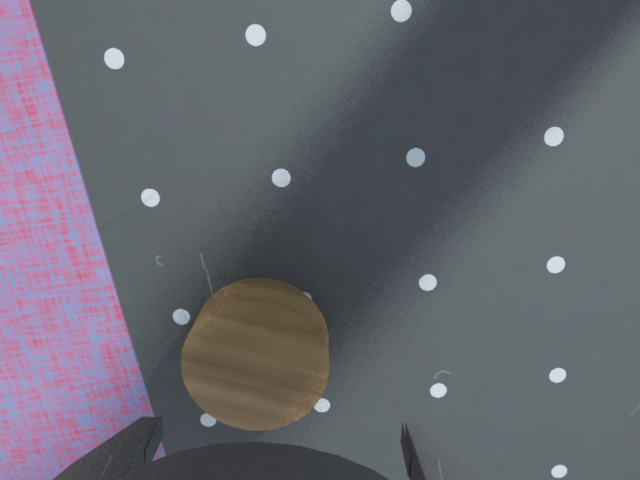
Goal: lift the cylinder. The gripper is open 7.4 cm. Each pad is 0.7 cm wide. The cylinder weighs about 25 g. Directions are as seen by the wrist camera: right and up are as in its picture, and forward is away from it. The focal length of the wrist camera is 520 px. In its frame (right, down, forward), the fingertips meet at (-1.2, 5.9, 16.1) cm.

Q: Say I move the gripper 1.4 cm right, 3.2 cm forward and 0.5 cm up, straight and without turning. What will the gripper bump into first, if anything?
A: The cylinder

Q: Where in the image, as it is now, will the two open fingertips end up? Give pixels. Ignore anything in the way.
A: (226, 381) and (425, 386)

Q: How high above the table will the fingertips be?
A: 1.1 cm
